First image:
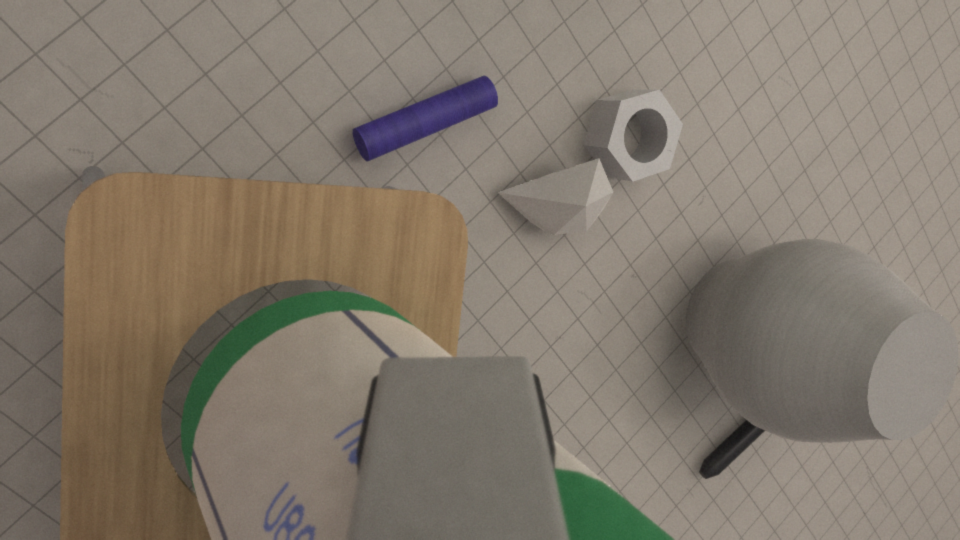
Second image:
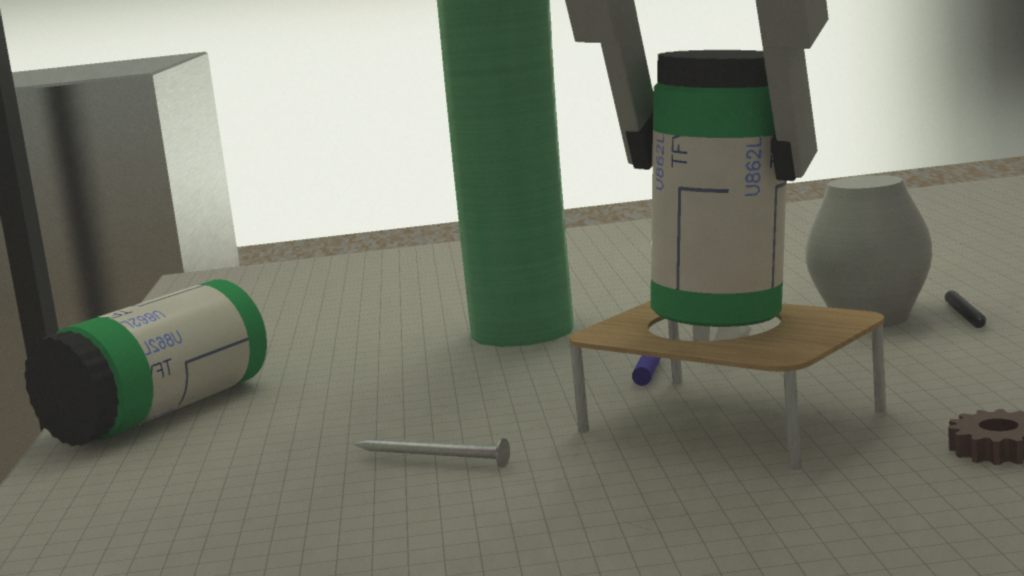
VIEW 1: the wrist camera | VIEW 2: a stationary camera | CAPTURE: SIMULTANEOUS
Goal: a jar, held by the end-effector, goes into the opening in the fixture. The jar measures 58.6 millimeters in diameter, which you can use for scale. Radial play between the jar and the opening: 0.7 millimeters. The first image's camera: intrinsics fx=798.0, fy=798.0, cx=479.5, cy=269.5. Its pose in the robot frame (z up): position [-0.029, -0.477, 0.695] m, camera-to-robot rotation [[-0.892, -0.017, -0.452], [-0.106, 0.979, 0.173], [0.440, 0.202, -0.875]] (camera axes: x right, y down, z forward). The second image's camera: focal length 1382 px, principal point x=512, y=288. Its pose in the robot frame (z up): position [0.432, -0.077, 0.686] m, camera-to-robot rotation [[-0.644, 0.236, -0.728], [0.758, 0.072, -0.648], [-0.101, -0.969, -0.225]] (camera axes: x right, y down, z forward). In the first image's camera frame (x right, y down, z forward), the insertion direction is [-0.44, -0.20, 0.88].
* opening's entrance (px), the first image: x=299, y=405
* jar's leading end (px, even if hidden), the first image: x=314, y=410
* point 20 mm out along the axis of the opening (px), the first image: x=322, y=439
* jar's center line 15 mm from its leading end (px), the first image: x=336, y=440
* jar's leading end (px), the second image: x=715, y=310
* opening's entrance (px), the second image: x=714, y=322
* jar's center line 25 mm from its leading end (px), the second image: x=716, y=256
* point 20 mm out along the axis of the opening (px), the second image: x=711, y=279
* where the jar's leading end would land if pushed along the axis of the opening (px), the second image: x=716, y=320
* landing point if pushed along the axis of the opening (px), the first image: x=309, y=403
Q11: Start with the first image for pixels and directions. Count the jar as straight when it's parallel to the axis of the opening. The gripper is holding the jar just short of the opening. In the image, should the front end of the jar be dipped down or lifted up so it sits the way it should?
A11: down
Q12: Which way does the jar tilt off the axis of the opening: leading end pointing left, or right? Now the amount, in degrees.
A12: 2° left
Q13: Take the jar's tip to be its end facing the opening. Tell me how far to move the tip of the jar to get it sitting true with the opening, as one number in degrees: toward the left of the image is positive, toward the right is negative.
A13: -2°
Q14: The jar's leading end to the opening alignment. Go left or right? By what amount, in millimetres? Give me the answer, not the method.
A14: 2.3 mm left
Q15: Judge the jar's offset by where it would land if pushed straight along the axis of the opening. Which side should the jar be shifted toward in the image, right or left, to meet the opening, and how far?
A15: Left, 2.3 mm
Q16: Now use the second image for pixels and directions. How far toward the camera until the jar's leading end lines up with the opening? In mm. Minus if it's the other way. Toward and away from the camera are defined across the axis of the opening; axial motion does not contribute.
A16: 2.1
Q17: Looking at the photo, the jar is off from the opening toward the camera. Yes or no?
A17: No
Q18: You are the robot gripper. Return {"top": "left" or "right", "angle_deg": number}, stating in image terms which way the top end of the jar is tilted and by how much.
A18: {"top": "right", "angle_deg": 5}
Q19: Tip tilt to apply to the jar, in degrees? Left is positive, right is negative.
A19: -5°
